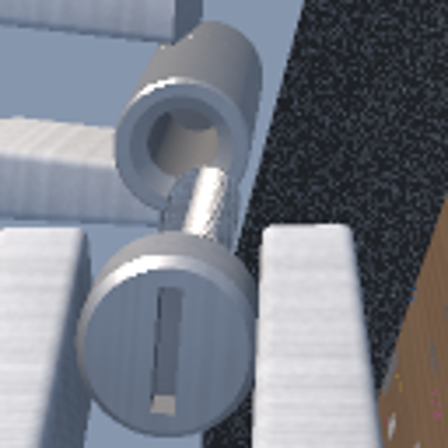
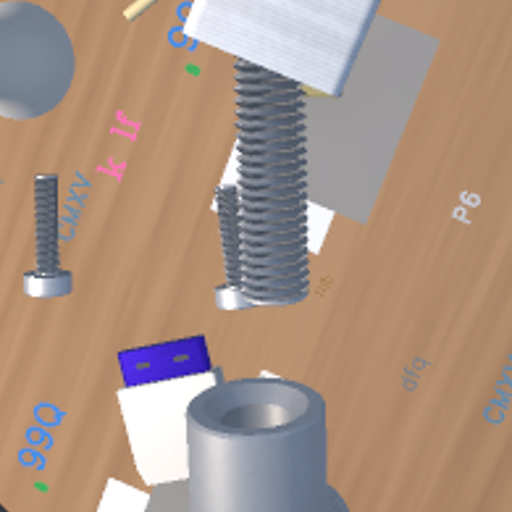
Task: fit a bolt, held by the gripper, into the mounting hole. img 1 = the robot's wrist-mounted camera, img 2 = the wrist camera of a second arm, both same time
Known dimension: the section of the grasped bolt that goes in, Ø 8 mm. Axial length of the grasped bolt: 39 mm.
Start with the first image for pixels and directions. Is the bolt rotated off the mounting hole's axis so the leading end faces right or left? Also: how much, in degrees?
0 deg

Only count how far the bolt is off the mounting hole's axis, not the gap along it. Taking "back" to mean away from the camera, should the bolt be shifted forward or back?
forward

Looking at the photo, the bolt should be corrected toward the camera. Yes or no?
Yes

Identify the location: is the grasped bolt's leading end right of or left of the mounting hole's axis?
Right

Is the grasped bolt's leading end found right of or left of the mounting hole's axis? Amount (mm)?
4 mm right
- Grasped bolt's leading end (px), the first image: [205, 201]
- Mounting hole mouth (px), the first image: [181, 147]
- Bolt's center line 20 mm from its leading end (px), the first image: [188, 268]
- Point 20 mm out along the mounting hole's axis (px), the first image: [162, 202]
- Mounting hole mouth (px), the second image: [256, 404]
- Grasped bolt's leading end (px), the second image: [275, 295]
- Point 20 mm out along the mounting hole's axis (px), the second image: [250, 236]
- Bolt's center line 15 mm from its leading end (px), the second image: [271, 166]
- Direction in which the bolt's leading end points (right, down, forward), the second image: [0.00, 0.96, 0.29]
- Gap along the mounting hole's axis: 12 mm
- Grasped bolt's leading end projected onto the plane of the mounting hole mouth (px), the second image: [277, 390]
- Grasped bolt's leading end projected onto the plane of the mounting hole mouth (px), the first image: [213, 168]

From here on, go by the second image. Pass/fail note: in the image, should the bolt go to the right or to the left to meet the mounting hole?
To the left

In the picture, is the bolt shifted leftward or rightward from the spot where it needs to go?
It's shifted rightward.
